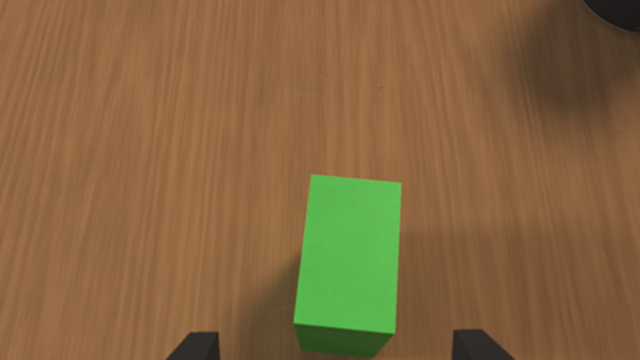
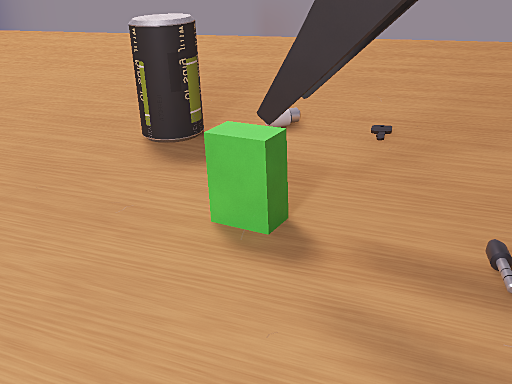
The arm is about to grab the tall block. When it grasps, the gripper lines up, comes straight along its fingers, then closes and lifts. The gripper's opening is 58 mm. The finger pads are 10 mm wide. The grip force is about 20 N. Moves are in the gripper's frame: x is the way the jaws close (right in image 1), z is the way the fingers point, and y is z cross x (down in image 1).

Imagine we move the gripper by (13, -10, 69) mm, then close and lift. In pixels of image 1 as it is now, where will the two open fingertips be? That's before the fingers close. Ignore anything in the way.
(284, 215) and (441, 214)

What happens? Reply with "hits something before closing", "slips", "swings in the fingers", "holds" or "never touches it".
holds
